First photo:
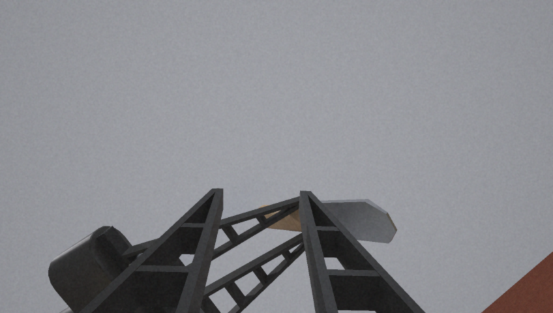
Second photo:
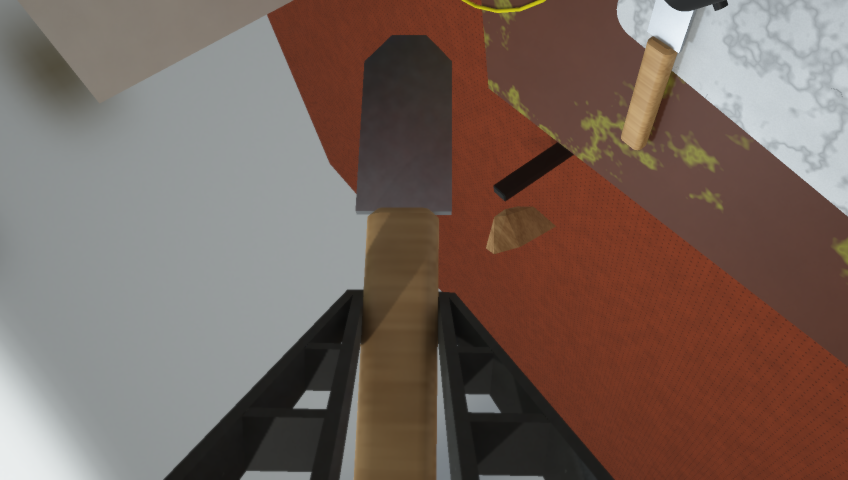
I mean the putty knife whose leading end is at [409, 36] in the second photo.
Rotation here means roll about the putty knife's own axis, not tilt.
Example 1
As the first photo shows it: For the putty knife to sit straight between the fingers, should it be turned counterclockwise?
yes
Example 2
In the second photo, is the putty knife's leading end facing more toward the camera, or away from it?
away
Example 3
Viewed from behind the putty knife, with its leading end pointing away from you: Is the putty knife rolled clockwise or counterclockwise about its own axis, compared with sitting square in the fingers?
counterclockwise
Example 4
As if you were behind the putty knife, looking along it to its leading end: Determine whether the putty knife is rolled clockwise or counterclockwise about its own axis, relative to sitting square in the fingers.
counterclockwise
